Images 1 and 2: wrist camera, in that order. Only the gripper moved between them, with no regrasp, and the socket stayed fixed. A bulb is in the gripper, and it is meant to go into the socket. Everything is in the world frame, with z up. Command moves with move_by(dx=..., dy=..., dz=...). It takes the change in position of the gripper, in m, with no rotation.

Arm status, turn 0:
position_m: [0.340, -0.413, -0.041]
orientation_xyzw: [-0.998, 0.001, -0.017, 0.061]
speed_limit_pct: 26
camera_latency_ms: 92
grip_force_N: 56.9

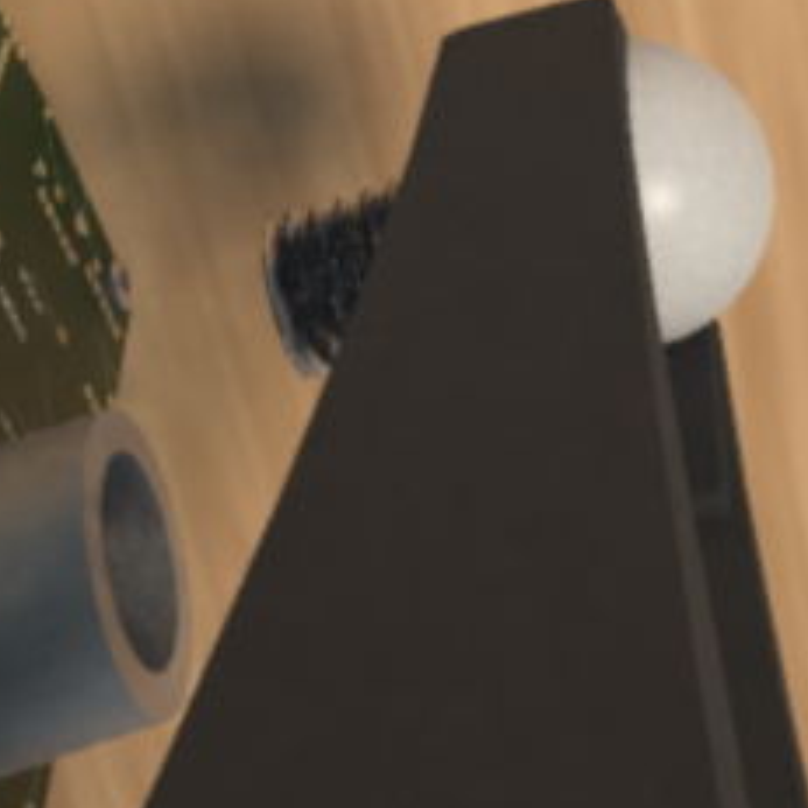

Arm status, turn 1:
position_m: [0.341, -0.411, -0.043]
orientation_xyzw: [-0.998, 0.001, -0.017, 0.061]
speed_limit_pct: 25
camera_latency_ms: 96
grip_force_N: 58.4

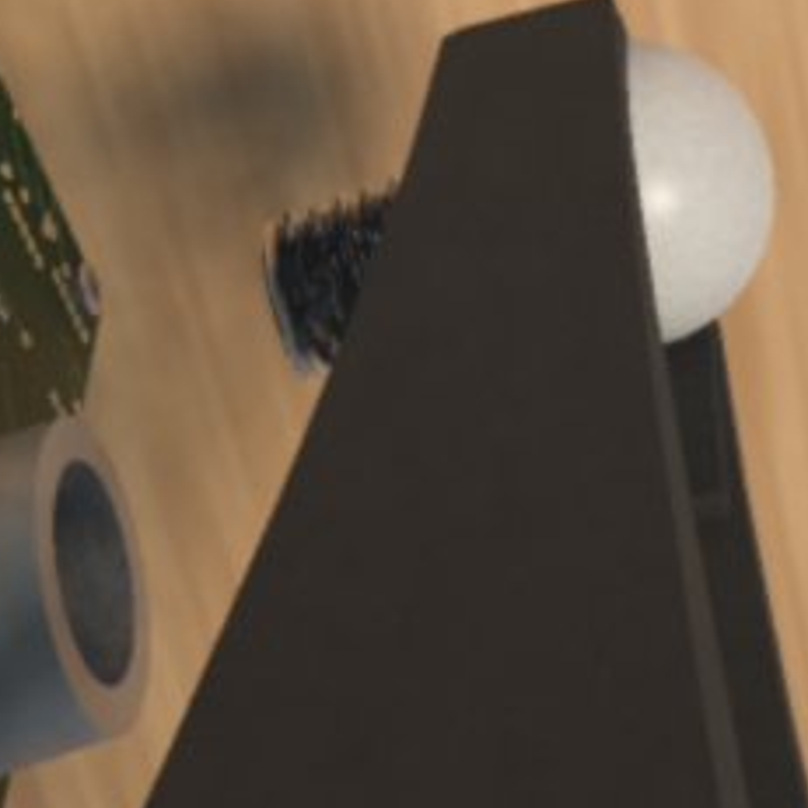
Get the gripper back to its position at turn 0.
move_by(dx=-0.001, dy=-0.002, dz=0.002)
